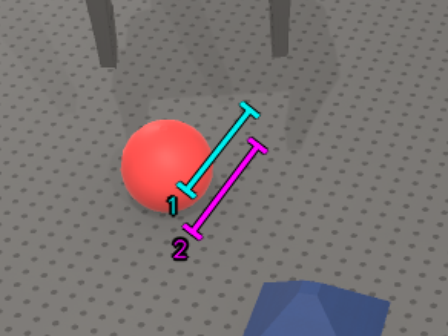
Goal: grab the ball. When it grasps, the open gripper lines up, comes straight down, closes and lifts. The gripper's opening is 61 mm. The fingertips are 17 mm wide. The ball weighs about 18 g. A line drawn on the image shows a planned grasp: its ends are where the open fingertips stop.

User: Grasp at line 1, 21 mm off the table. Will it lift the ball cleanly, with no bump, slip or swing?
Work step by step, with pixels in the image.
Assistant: Open fingertips: (186, 190) and (249, 109)
Way in: a finger hits the ball at (167, 170).
Answer: No
